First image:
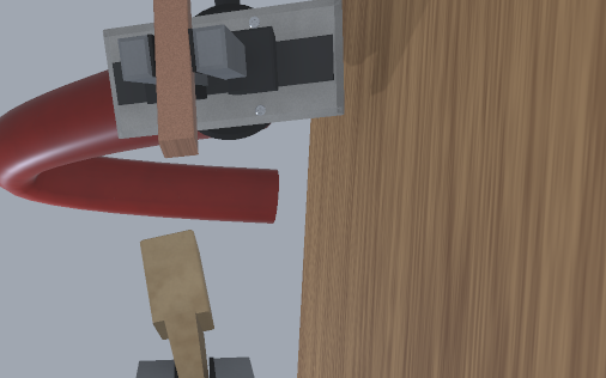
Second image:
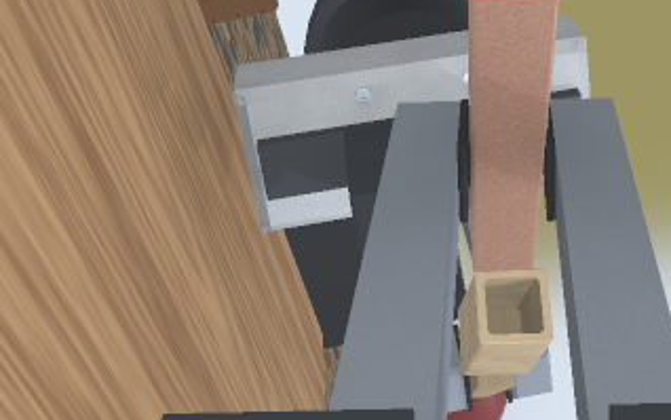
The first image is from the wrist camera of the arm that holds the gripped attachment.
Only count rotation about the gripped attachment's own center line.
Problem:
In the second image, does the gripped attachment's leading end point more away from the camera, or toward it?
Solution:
toward
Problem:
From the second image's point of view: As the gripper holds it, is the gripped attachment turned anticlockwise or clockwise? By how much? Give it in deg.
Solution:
clockwise, 7°
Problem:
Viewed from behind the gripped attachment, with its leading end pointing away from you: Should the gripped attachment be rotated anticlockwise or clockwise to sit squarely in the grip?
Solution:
clockwise
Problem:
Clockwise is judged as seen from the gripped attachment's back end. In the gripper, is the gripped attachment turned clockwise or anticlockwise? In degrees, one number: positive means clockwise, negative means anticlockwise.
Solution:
-7
